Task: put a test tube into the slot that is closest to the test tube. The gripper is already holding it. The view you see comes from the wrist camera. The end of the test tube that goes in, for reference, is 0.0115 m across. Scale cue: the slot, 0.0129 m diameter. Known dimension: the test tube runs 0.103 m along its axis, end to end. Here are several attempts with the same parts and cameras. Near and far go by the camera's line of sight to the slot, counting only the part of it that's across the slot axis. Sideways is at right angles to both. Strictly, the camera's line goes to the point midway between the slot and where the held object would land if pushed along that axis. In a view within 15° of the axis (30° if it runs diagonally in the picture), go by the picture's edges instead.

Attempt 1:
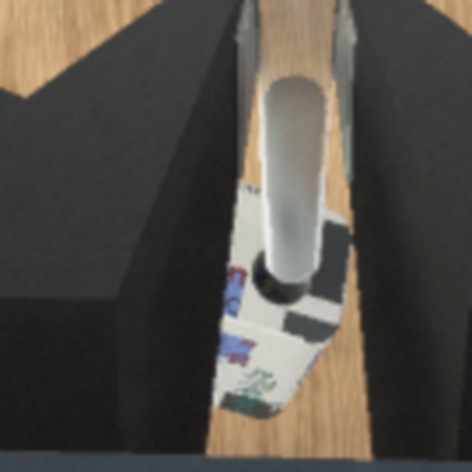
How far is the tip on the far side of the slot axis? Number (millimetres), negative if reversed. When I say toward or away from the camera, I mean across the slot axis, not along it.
3.5
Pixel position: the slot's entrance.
(281, 274)
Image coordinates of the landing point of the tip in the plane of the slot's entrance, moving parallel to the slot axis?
(291, 261)

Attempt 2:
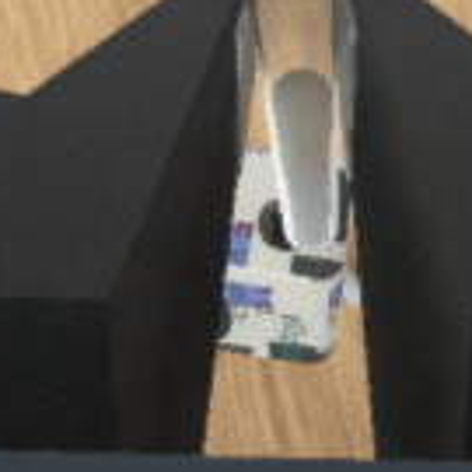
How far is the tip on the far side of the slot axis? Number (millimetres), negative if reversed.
-1.7
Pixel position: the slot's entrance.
(286, 222)
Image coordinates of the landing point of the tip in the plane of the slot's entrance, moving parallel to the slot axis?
(310, 230)

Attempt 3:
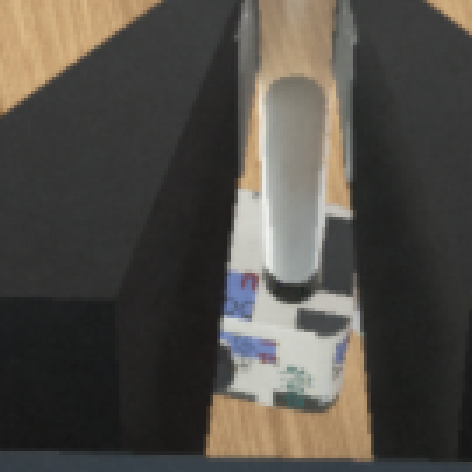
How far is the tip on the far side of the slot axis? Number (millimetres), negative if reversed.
0.0
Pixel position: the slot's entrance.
(292, 274)
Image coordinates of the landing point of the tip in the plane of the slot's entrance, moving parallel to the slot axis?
(292, 274)

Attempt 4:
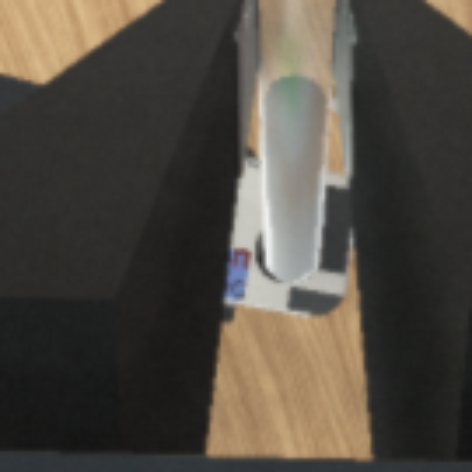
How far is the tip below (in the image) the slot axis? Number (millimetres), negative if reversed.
1.7
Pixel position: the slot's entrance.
(284, 250)
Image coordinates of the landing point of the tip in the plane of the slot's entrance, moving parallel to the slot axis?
(292, 259)
